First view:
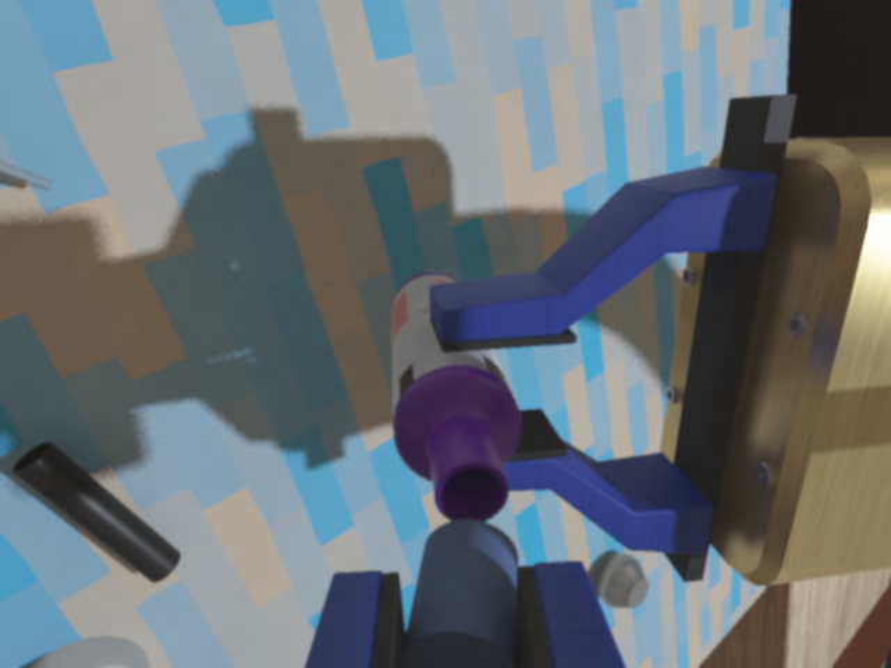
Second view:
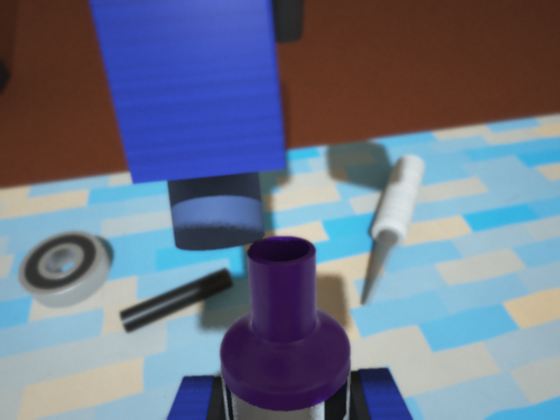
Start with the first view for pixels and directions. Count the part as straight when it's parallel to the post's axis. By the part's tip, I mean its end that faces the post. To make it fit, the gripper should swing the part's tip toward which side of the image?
Left

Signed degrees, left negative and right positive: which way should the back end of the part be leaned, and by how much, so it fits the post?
+12.8°

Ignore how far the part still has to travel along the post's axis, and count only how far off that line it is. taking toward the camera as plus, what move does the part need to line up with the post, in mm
+10.0 mm

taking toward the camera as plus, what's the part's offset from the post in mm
-10.0 mm

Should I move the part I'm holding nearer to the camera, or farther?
I should move it nearer.

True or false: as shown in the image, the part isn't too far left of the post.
False
